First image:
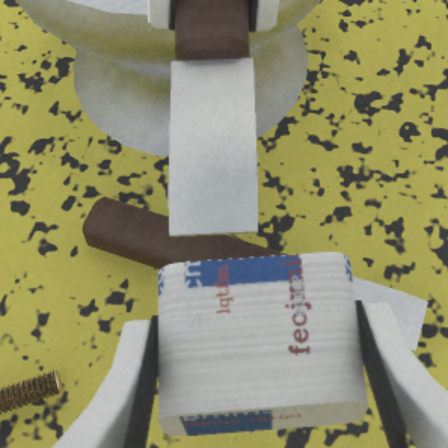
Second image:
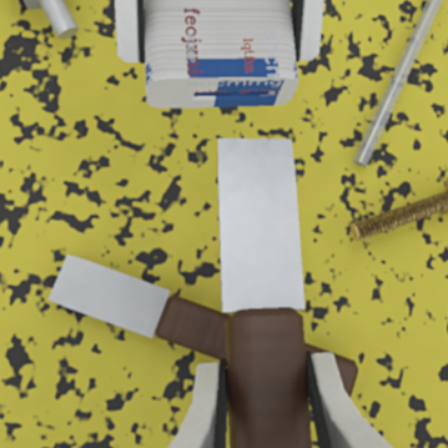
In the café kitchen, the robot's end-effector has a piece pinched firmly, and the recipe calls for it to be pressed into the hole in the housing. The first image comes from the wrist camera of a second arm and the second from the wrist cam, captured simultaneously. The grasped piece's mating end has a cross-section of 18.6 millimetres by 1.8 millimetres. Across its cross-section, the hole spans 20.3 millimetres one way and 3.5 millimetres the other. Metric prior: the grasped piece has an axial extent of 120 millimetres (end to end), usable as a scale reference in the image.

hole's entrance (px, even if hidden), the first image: x=236, y=278
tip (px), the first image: x=213, y=234
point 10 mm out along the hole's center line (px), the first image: x=234, y=230
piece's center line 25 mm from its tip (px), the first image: x=213, y=125
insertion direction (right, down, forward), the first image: [0.07, 0.83, -0.55]
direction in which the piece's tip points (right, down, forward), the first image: [0.04, 0.85, -0.53]
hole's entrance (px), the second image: x=235, y=95
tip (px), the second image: x=254, y=139
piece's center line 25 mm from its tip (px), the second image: x=259, y=239
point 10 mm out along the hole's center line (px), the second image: x=238, y=133
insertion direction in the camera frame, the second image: [-0.09, -0.95, 0.31]
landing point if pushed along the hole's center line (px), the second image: x=251, y=99
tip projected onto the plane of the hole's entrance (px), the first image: x=215, y=285

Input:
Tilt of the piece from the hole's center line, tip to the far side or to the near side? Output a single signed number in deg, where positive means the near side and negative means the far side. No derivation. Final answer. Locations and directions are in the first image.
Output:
-2

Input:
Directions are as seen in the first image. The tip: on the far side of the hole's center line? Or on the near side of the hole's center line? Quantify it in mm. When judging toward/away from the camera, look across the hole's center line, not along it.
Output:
2.8 mm to the far side

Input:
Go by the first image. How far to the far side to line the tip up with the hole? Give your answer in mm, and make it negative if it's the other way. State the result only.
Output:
-2.8

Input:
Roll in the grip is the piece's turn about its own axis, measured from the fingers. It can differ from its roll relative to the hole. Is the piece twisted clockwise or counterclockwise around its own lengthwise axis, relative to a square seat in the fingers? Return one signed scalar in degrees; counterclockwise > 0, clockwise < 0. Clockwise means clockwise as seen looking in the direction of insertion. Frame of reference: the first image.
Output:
-9

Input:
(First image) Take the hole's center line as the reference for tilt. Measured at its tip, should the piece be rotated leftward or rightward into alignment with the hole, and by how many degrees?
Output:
Rightward, 2°

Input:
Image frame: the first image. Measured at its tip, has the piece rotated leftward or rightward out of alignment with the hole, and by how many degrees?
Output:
Leftward, 2°

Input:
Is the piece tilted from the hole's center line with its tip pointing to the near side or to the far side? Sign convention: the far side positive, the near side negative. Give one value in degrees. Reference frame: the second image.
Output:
+2

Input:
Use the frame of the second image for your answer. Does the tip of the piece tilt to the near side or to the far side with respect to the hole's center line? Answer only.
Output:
far side
